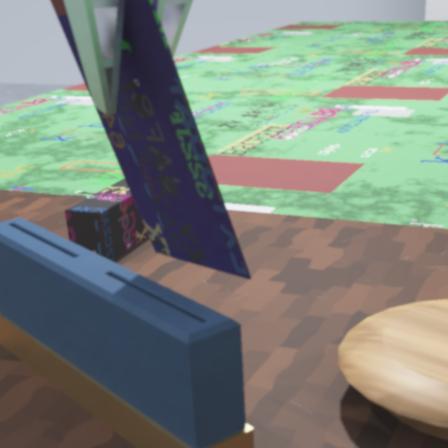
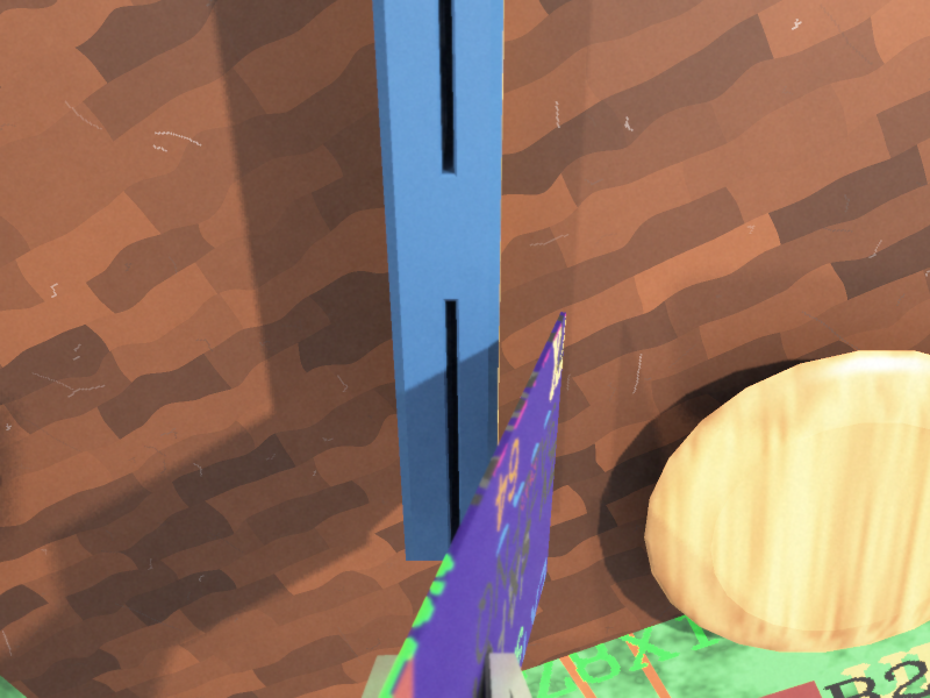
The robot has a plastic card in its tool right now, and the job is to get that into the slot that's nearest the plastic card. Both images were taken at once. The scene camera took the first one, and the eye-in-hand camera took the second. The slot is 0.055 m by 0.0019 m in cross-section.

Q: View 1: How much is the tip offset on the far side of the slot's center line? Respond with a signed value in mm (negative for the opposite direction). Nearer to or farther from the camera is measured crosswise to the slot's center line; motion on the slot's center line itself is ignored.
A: 9.6
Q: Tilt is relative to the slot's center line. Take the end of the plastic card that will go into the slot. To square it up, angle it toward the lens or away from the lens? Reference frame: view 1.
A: Toward the lens
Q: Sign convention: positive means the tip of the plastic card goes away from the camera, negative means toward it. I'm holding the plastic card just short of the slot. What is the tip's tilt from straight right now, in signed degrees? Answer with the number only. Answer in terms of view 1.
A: 3
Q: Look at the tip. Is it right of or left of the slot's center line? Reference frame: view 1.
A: right
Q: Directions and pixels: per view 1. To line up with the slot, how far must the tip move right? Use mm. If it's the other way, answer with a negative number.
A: -15.6
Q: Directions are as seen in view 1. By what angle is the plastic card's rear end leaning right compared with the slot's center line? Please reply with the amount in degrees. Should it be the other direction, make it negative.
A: -16
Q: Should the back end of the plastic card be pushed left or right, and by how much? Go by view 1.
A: Right, 16°
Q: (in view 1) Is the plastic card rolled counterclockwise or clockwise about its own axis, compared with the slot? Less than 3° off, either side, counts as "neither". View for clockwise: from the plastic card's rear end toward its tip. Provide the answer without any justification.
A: neither
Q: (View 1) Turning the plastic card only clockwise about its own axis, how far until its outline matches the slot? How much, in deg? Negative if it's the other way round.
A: -1
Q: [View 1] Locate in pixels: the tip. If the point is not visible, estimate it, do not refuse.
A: (200, 265)
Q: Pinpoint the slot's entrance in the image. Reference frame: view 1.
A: (153, 294)
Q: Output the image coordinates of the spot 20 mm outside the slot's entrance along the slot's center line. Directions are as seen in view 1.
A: (146, 233)
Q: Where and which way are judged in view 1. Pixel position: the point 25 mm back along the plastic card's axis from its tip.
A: (172, 194)
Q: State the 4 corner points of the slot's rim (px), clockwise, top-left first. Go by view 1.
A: (106, 273), (111, 271), (207, 319), (201, 321)
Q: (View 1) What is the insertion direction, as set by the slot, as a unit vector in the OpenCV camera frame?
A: [0.04, 0.88, 0.47]
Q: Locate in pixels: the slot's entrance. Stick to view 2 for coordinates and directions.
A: (453, 434)
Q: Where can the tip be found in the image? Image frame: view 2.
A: (553, 451)
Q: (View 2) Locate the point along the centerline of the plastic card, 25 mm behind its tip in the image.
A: (527, 530)
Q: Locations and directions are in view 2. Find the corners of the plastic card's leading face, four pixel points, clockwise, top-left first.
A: (560, 319), (565, 319), (547, 567), (542, 566)
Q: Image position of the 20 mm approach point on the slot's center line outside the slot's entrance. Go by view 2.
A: (450, 504)
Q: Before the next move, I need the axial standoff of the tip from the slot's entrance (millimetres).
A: 4.9
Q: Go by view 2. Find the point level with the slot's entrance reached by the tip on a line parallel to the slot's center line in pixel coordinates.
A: (550, 436)
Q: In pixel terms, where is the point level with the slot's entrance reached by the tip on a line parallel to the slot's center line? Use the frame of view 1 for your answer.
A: (201, 279)
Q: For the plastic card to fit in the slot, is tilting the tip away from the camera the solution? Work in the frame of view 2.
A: No
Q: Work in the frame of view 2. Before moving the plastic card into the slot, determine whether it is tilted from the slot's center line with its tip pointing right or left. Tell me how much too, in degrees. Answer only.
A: 14° right
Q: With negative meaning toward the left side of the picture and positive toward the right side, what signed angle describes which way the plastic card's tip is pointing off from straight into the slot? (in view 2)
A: +14°
